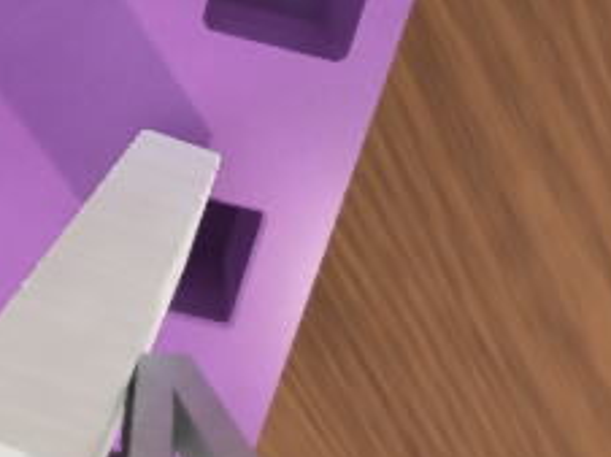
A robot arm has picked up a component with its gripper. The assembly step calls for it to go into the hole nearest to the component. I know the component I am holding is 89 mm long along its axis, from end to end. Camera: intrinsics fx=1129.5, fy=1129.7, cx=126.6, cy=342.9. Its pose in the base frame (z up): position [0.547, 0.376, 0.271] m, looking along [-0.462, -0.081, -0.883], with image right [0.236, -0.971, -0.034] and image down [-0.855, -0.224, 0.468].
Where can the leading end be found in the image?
(162, 202)
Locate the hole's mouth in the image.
(207, 262)
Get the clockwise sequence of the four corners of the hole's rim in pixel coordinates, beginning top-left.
(184, 195), (264, 214), (228, 326), (152, 308)
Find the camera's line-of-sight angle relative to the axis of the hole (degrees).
24
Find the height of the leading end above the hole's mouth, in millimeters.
3.4
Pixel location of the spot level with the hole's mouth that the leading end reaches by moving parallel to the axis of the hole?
(162, 194)
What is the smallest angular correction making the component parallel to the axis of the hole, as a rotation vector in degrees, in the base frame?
[9, -3, 0]
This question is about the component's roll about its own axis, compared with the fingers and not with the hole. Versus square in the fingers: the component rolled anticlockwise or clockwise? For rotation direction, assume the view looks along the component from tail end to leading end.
clockwise
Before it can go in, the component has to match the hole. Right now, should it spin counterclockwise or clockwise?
counterclockwise
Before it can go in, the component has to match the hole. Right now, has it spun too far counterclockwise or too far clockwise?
clockwise
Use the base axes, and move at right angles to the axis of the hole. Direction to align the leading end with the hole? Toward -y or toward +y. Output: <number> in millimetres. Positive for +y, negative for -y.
-9.0
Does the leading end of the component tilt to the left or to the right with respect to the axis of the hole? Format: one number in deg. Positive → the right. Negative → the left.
8
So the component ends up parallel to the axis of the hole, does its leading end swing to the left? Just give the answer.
yes
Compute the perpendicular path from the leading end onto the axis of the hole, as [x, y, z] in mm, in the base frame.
[-8.6, -9.0, 0.0]
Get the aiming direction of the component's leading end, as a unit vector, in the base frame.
[-0.05, -0.16, -0.99]
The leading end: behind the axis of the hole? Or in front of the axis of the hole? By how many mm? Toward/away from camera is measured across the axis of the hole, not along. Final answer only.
10.8 mm in front
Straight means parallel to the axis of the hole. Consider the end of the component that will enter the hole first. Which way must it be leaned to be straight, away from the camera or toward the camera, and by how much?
Toward the camera, 5°
